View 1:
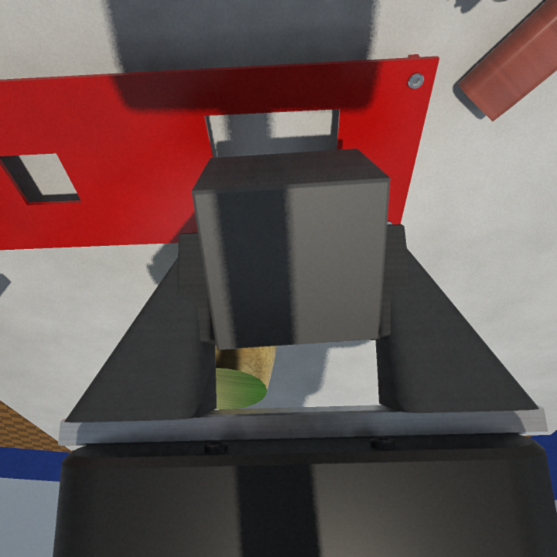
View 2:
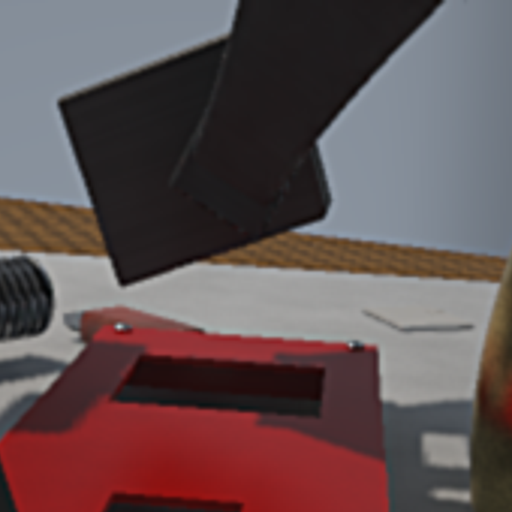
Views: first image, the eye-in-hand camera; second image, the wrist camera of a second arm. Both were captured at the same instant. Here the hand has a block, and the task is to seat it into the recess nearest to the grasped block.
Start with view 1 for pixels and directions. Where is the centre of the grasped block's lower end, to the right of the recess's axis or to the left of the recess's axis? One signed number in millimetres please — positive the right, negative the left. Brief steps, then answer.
Leading end at [287, 221], recess at [275, 170]
Gap along the axis ≈ 26.2 mm
Pushed straight in, it lands at [285, 170]
Its miss has a component of 10.1 px to the right
Scale that way ≈ 2.96 px/mm
Offset = 10.1 / 2.96 = 3.4 mm
So: 3.4
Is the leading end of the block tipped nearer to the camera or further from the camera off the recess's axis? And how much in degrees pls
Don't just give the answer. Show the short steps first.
Leading end at [287, 221]
30 mm back along its center line: [294, 268]
If it were straight, that would be at [289, 304]
The difference has a component of 29.1 px nearer to the camera
At about 2.68 px/mm, that's 29.1 / 2.68 = 10.9 mm
Its back end leans asin(10.9 / 30) = 21° that way, so its leading end points further from the camera
So: 21° further
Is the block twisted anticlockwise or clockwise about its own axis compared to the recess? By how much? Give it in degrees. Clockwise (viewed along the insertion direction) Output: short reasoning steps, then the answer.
Across its leading end, its midline runs from [221, 226] to [352, 217]
Matched to the recess, that would run from [221, 226] to [352, 217]
So it's rolled about 0°
So: 0°
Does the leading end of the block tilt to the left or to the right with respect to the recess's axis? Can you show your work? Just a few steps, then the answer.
Leading end at [287, 221]
30 mm back along its center line: [294, 268]
If it were straight, that would be at [289, 304]
The difference has a component of 4.4 px to the right
At about 4.24 px/mm, that's 4.4 / 4.24 = 1.0 mm
Its back end leans asin(1.0 / 30) = 2° that way, so its leading end points to the left
So: Left
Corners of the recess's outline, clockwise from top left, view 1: [204, 116], [339, 109], [332, 213], [224, 218]
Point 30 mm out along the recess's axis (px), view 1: [275, 230]
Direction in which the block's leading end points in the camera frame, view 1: [-0.04, -0.45, 0.89]
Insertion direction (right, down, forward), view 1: [-0.01, -0.75, 0.67]
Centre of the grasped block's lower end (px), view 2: [232, 244]
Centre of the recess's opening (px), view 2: [223, 383]
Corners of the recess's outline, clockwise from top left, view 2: [140, 353], [325, 367], [320, 418], [106, 401]
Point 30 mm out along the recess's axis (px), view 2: [231, 225]
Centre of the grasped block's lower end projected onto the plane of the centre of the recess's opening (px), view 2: [225, 379]
